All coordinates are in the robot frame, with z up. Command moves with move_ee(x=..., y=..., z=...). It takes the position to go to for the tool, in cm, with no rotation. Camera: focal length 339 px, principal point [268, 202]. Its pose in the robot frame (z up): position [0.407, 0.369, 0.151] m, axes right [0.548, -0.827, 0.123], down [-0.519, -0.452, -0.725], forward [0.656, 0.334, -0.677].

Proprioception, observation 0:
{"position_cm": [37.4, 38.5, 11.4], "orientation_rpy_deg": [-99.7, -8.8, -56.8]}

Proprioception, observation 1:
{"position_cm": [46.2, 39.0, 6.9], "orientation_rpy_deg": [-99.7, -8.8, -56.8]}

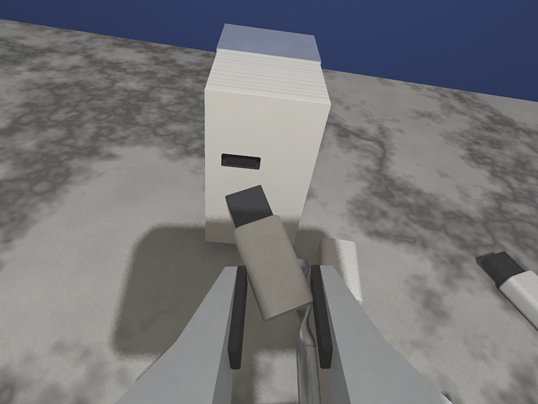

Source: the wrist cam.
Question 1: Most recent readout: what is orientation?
[-99.7, -8.8, -56.8]
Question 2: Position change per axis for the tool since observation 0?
[8.8, 0.5, -4.5]
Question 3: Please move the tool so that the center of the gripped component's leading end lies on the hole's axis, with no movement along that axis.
move_ee(x=46.1, y=39.1, z=7.7)
